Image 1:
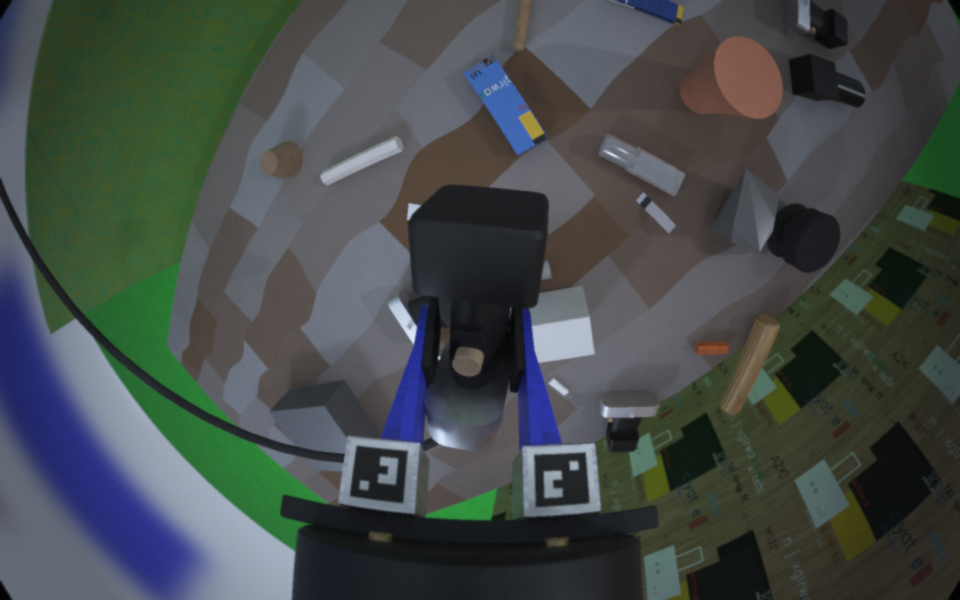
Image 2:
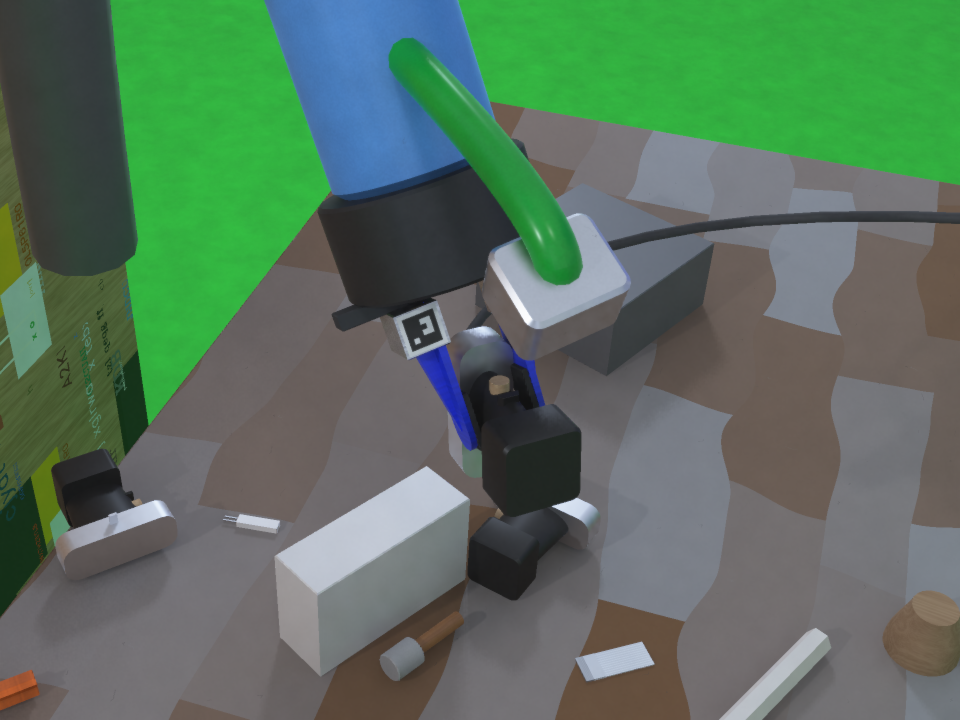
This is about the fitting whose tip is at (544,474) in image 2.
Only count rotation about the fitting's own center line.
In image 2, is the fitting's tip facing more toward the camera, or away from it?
toward

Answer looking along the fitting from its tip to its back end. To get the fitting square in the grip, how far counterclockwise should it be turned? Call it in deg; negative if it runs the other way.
11

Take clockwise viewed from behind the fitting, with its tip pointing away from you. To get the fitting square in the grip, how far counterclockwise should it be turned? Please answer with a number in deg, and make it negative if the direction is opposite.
-11

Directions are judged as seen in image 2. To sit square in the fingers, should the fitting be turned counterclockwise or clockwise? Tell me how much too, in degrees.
counterclockwise, 11 degrees

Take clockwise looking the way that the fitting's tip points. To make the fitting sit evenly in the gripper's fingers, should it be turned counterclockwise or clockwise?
clockwise
